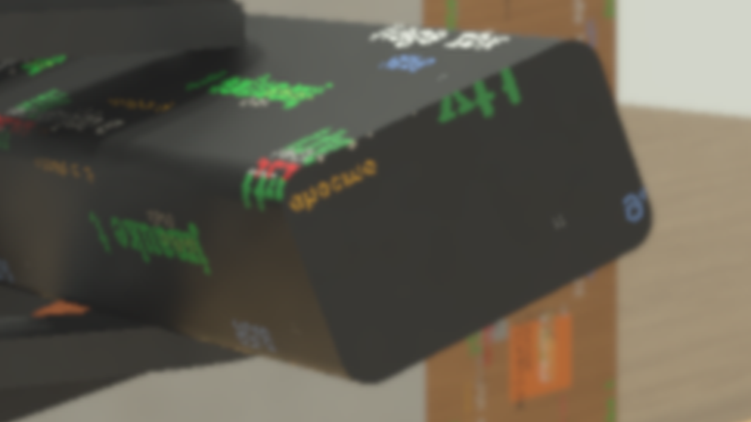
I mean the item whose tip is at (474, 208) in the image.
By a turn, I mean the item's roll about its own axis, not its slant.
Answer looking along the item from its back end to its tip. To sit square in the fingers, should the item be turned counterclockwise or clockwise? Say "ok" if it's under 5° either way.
counterclockwise

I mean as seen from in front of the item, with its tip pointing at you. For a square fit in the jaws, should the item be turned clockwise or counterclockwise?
clockwise

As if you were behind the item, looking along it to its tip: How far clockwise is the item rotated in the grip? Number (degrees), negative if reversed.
20

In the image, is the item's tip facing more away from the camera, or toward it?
toward
